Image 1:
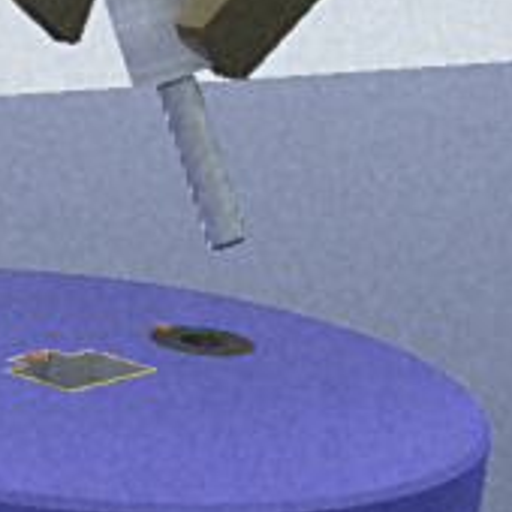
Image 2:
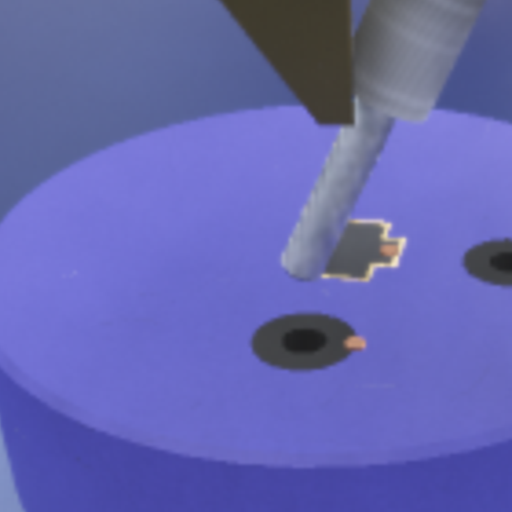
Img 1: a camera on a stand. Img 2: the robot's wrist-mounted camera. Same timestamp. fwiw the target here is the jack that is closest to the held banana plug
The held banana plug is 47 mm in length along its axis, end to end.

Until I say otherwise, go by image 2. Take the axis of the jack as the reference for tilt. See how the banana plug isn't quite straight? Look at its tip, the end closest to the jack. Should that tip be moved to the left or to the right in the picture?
Right
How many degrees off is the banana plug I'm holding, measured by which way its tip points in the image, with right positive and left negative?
-26°
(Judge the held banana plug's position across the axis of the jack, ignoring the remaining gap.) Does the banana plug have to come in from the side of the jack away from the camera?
No
